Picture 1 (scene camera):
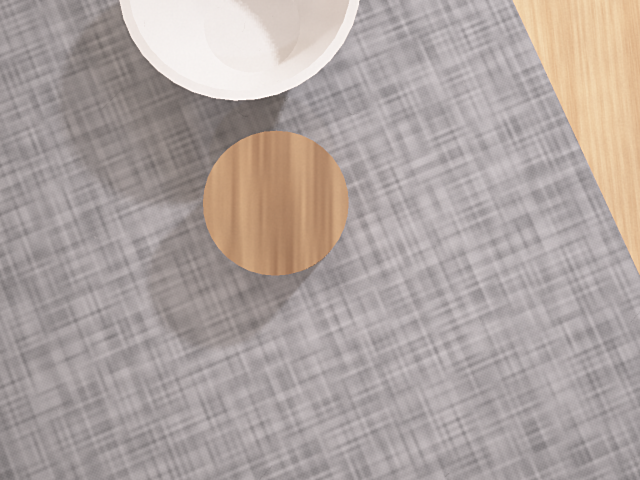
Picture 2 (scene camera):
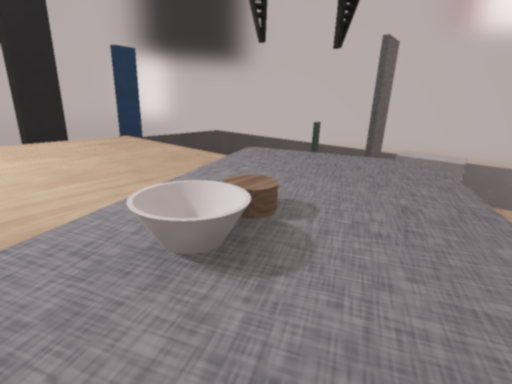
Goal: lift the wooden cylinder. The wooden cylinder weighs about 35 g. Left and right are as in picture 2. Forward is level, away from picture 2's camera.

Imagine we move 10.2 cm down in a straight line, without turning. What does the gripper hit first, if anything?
Nothing
